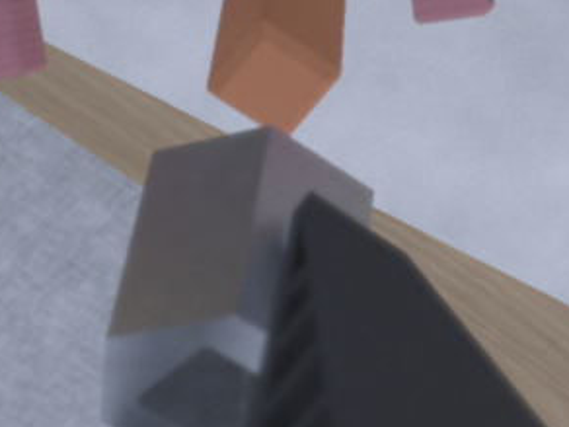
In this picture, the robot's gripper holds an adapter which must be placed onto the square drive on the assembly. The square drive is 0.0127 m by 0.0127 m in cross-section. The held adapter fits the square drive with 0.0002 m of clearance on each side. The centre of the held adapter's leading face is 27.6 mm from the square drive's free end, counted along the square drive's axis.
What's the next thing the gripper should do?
Swing the adapter's back end 2 deg right and 12 deg closer to the camera, pivoting on its leading end. Twist it 3 deg counterclockwise, as seen from its back end. Then push it straight on.

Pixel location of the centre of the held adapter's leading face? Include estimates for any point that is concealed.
x=256, y=212

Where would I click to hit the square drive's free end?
x=272, y=87

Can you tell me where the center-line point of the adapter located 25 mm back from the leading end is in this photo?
x=223, y=389

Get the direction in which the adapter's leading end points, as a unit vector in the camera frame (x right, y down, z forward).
[0.15, -0.75, 0.64]

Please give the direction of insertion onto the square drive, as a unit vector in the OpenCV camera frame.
[0.09, -0.61, 0.79]

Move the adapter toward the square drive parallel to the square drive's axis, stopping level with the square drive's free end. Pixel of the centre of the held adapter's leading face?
x=272, y=86

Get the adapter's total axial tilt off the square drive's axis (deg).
12 deg
